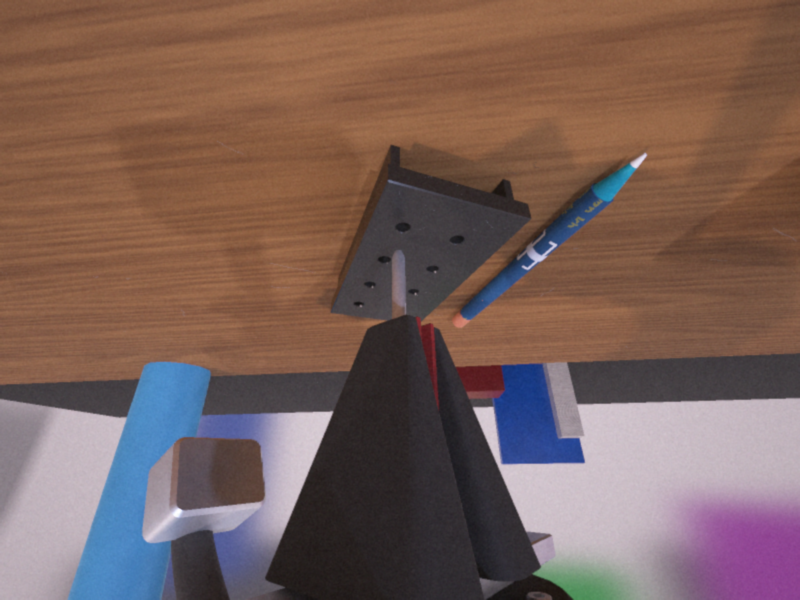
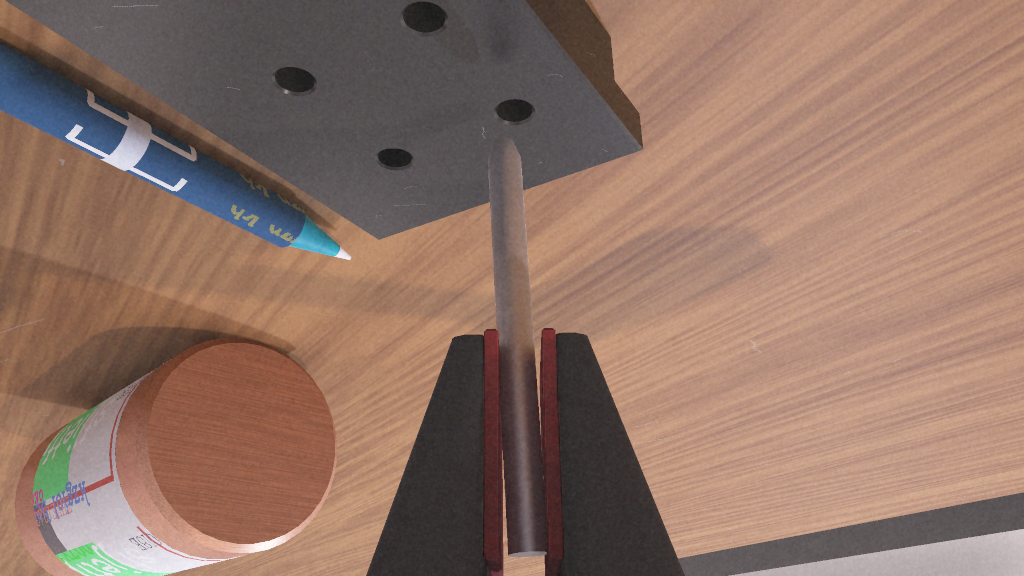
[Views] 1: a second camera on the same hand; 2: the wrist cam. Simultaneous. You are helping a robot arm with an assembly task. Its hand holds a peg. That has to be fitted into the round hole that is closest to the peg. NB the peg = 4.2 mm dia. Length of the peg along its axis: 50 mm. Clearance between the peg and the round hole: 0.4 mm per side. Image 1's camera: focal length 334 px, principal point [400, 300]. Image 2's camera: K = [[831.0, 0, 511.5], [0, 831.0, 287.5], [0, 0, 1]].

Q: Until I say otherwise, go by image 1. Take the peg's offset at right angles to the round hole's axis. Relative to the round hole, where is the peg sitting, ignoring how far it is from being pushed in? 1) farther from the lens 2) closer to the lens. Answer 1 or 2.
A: 1

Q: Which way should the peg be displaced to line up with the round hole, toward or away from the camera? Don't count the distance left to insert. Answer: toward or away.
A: toward

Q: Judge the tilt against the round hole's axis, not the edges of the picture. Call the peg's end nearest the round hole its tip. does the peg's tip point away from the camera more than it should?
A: yes

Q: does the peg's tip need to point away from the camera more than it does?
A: no

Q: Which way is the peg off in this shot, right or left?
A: It's off to the left.
